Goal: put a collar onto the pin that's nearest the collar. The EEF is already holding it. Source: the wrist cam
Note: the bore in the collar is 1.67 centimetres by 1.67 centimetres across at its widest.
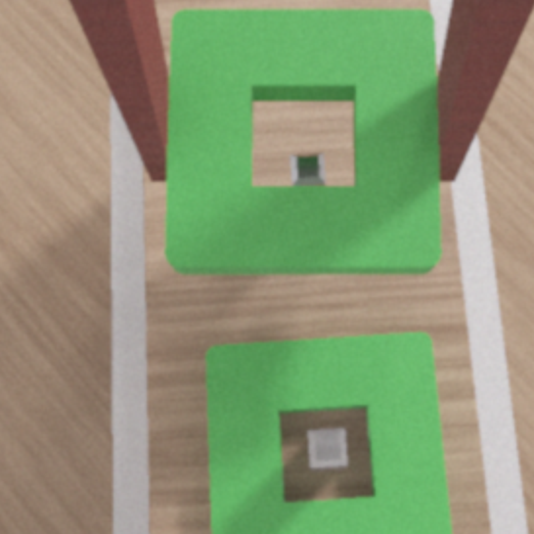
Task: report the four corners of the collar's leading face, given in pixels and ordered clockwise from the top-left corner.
(177, 29), (428, 29), (435, 275), (171, 275)
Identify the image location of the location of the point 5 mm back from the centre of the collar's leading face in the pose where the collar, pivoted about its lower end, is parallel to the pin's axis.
(302, 135)
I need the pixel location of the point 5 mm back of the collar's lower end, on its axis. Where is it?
(303, 137)
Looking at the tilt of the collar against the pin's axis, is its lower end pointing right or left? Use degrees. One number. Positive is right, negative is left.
-1
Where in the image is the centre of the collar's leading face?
(303, 149)
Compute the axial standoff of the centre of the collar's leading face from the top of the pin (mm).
8 mm
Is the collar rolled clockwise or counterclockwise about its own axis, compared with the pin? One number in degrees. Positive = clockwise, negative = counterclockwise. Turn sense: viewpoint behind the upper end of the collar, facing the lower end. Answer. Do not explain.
4
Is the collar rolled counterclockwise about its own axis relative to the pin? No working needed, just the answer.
no
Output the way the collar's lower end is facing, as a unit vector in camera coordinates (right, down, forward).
[0.00, 0.15, 0.99]
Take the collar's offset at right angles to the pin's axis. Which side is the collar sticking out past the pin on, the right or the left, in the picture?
left
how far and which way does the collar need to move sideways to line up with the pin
1 mm right
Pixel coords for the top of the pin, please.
(308, 166)
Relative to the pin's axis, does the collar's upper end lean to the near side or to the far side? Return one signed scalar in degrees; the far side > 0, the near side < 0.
-4
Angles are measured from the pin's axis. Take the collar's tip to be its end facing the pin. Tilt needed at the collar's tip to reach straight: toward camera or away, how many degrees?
Toward, 4°
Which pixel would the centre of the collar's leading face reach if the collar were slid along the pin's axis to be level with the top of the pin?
(303, 169)
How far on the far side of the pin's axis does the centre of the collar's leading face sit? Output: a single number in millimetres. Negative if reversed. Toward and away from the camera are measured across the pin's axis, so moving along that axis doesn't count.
-1
